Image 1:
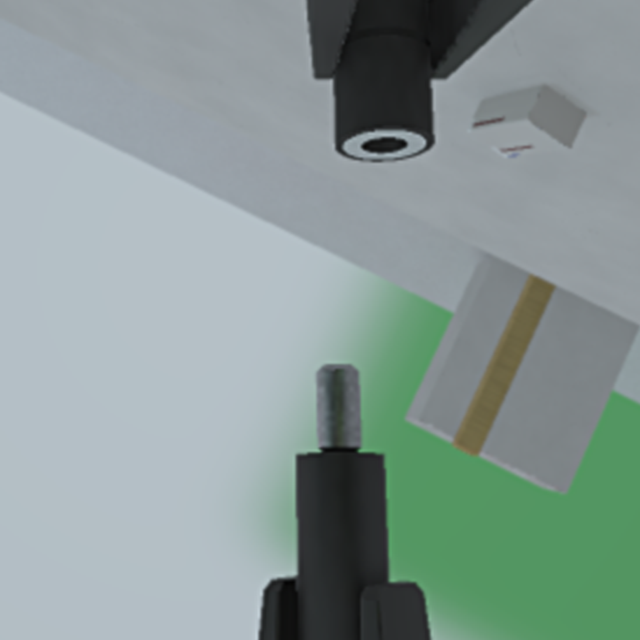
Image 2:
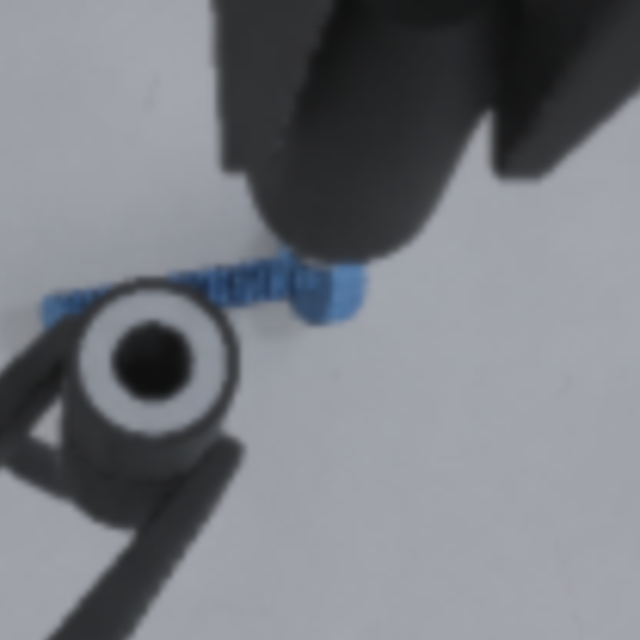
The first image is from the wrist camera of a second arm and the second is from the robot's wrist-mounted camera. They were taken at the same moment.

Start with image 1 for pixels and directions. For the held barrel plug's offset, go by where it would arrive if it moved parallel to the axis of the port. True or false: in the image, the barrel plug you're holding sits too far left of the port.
True
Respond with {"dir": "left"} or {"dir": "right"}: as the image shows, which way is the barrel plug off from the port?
{"dir": "left"}
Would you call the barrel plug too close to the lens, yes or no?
No
